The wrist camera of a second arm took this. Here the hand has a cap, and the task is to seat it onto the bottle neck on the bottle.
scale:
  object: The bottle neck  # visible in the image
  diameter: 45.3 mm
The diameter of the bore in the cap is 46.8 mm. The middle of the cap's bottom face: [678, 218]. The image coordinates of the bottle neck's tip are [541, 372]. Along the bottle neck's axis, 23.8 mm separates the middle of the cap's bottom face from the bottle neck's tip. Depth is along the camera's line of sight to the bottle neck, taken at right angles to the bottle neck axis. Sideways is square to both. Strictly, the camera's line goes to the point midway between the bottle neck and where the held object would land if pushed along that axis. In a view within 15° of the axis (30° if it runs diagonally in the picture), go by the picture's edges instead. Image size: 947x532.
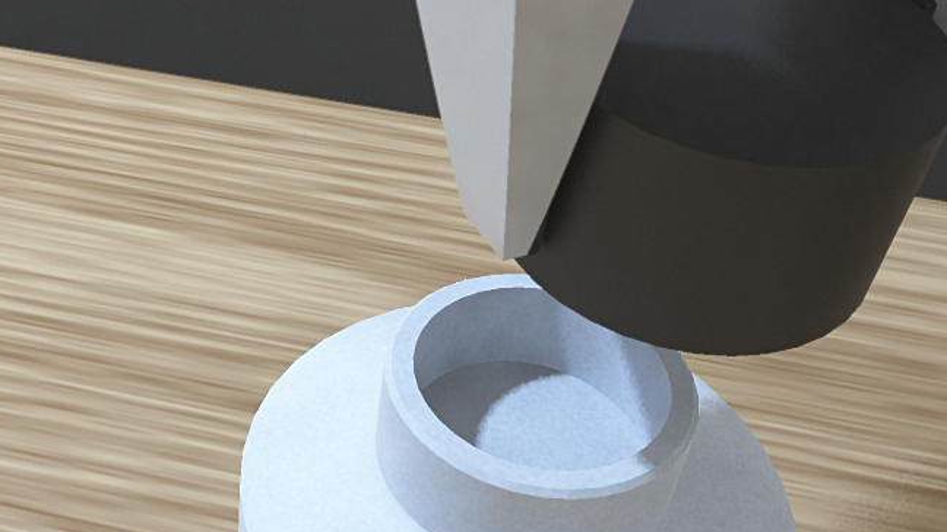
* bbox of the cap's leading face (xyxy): [490, 105, 872, 356]
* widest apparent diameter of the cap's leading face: 389 px
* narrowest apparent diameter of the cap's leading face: 237 px
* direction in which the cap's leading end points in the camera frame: [-0.04, 0.72, 0.69]
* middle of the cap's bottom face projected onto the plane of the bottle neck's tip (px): [640, 343]

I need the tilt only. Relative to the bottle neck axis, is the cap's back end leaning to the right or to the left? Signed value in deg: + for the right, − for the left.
1

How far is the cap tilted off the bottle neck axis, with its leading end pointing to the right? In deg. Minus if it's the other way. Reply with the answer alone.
-1

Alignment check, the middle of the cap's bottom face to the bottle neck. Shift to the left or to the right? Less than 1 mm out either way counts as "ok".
left

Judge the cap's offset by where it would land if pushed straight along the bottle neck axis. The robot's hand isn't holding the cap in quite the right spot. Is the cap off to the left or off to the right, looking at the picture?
It's off to the right.

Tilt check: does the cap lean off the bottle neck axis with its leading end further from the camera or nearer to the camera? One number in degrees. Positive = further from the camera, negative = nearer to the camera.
3

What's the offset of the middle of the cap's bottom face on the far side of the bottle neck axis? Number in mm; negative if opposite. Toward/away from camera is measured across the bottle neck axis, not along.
11.8

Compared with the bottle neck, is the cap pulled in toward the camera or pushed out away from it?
Pushed out
